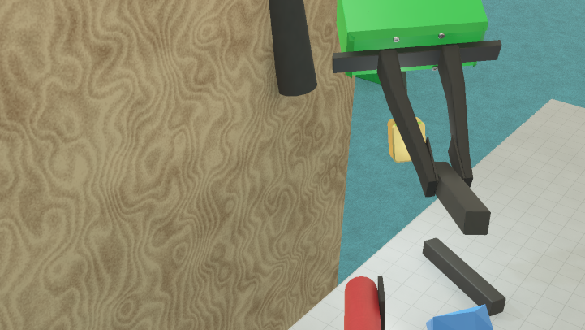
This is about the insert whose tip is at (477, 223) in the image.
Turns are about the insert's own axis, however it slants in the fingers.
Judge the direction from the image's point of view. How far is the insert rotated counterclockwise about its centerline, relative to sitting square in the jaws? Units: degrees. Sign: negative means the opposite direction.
-8
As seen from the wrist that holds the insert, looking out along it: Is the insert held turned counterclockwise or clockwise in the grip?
Counterclockwise
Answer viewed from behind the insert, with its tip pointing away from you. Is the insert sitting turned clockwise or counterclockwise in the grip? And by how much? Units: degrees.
Counterclockwise, 8°
